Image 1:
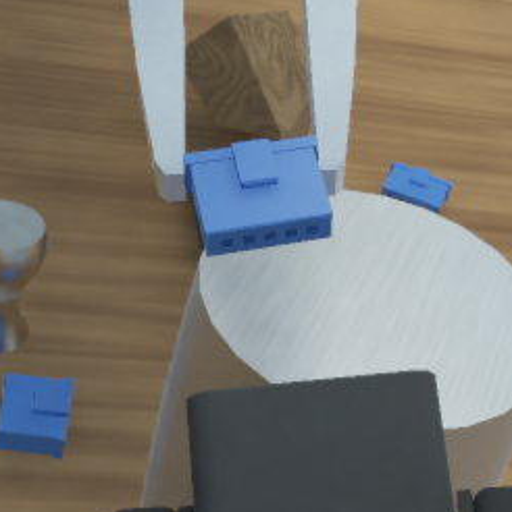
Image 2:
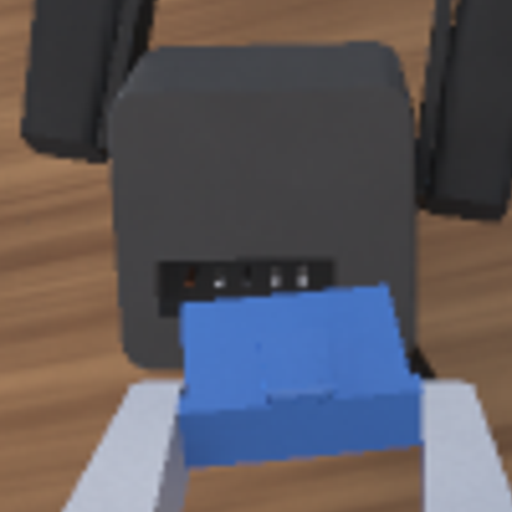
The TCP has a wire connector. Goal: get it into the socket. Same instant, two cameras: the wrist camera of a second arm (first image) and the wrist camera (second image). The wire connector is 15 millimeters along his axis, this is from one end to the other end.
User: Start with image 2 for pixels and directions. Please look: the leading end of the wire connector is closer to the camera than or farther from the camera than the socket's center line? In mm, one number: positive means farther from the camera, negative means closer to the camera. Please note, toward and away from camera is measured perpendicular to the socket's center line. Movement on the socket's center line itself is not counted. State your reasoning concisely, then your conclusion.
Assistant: Image 2: leading end at (285, 317), socket at (245, 287)
Image 1: leading end at (270, 236), socket at (321, 418)
Let g be the gap along the axis, d the offset away from image 2's camera, and s the offset to the right in image 2
s ≈ 4.0 mm
In image 2 it looks 2.1 mm out along the axis: 0.33 g + 0.94 d - 0.04 s = 2.1
In image 1 it looks 26.0 mm out along the axis: 0.97 g - 0.23 d - 0.01 s = 26.0
Solving: g = 25.3 mm, d = -6.5 mm
Answer: -6.5

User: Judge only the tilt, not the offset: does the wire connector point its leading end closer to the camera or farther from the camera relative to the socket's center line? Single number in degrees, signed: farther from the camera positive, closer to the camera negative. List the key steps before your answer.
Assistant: Leading end at (285, 317)
10 mm back along its center line: (296, 390)
If it were straight, that would be at (283, 359)
The difference has a component of 31.8 px farther from the camera
At about 11.19 px/mm, that's 31.8 / 11.19 = 2.8 mm
Its rear end leans asin(2.8 / 10) = 16° that way, so its leading end points closer to the camera
Answer: -16

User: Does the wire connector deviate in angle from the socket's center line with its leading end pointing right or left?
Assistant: Left
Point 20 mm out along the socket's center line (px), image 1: (306, 282)
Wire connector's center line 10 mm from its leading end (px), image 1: (256, 183)
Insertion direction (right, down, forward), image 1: [0.13, 0.92, -0.38]
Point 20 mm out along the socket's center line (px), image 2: (236, 359)
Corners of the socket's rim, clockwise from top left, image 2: (155, 261), (334, 257), (335, 313), (158, 316)
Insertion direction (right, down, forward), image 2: [-0.03, -0.18, 0.98]
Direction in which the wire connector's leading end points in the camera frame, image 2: [-0.13, -0.46, 0.88]
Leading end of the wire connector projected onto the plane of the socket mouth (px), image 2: (290, 232)
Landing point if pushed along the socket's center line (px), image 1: (287, 411)
